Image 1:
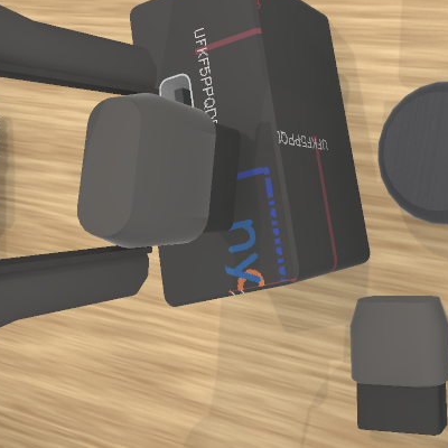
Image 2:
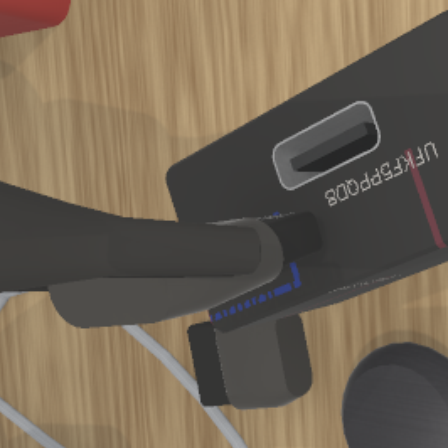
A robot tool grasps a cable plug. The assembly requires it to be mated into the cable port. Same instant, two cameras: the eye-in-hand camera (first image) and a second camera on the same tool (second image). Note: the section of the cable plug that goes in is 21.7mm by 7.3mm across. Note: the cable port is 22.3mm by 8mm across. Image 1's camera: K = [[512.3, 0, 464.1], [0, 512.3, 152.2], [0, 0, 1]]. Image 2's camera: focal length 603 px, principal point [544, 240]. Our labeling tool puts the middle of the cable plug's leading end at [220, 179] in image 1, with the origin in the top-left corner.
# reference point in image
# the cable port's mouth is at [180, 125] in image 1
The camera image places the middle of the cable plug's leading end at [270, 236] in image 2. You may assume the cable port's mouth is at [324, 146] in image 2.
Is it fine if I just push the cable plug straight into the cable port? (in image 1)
Not yet. Swing the cable plug's rear end 3° down in the image and 10° away from the camera, pivoting on its leading end. Turn it 14° counterclockwise, as seen from its rear end. Move the cable plug 10.8 mm up in the image and 15.3 mm away from the camera. Then push it straight in.
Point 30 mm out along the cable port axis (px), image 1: [36, 101]
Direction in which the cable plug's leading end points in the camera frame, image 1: [0.09, 0.12, 0.99]
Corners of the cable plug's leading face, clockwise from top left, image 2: [217, 223], [314, 209], [325, 250], [228, 261]
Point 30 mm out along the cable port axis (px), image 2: [160, 131]
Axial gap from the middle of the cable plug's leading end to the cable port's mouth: 2.8 mm
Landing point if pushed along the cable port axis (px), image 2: [281, 235]
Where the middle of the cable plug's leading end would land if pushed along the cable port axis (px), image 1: [230, 179]
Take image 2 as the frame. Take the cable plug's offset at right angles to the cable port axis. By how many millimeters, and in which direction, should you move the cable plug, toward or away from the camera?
10.3 mm toward the camera
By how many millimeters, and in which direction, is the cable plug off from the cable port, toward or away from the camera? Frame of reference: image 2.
10.3 mm away from the camera
